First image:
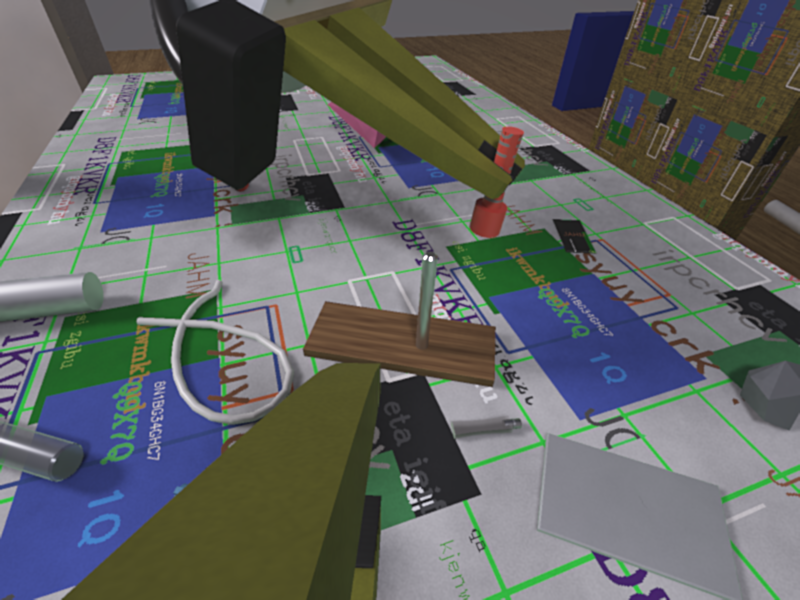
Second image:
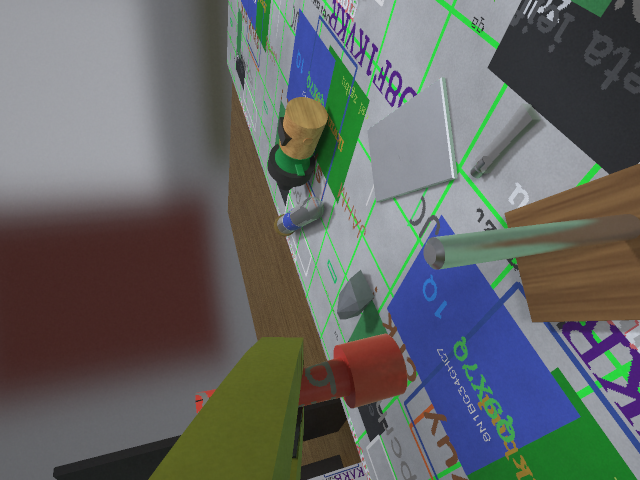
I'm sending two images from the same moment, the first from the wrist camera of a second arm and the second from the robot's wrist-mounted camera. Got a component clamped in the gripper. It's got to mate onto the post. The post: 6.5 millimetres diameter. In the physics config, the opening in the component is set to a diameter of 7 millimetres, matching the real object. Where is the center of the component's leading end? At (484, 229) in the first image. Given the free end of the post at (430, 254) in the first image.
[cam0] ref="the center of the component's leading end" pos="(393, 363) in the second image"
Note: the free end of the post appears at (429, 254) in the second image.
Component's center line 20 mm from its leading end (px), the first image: (496, 189)
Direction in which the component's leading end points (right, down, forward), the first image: [-0.11, 0.75, 0.65]
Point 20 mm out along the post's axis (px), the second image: (335, 267)
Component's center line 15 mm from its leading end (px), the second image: (333, 378)
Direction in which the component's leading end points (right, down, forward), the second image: [0.95, -0.15, 0.27]
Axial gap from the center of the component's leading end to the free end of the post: 1.1 mm
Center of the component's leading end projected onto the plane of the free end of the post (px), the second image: (397, 362)
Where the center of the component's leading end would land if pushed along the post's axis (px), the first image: (484, 231)

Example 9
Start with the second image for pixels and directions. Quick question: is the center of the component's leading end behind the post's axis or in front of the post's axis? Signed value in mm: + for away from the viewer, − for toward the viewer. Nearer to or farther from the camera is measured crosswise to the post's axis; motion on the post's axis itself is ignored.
22.9

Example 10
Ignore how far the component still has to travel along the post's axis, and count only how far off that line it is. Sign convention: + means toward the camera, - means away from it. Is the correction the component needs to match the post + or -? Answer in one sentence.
The correction is +.

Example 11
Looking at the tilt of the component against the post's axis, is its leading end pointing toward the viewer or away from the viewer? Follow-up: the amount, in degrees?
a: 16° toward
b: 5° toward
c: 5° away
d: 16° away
b

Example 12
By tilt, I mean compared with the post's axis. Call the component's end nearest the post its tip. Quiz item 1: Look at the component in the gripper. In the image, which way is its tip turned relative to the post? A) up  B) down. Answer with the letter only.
A

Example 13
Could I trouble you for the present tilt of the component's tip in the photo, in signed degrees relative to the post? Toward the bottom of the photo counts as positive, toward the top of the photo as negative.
-2°

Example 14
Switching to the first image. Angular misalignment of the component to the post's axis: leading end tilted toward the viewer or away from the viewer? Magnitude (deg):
2° toward

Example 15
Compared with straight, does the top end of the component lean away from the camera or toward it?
away
